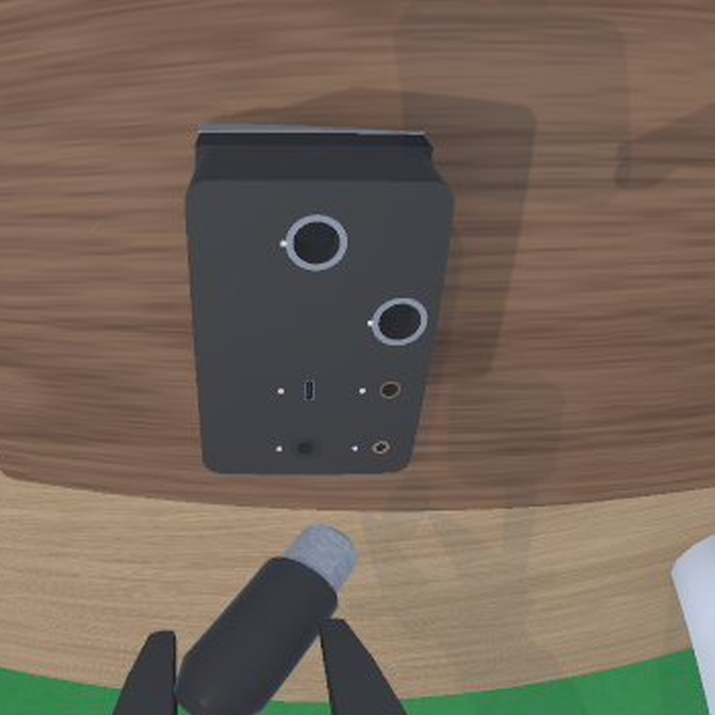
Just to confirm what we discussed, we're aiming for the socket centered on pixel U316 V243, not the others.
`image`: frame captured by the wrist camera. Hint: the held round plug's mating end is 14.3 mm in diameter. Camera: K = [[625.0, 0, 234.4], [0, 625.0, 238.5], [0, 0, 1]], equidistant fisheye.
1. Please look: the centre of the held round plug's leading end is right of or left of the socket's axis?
left
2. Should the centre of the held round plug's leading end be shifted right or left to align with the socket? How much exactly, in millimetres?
right, 3.4 mm
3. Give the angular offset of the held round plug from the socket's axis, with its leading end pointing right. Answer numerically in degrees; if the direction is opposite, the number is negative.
32
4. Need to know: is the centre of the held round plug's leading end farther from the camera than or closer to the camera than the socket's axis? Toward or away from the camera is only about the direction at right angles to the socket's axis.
farther
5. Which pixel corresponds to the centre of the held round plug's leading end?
[333, 541]
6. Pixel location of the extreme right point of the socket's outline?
[340, 240]
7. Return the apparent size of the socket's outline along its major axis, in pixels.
47 px
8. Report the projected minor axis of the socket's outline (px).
42 px
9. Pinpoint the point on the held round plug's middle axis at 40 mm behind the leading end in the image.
[225, 680]
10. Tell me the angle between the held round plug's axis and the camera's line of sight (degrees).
57°
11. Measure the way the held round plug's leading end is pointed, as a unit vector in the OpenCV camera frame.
[0.58, -0.37, 0.73]
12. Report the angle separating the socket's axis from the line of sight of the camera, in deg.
26°
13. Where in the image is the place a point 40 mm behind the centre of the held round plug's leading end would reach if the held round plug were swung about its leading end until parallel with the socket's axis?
[342, 708]
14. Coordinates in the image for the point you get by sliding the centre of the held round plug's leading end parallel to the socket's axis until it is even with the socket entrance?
[314, 319]
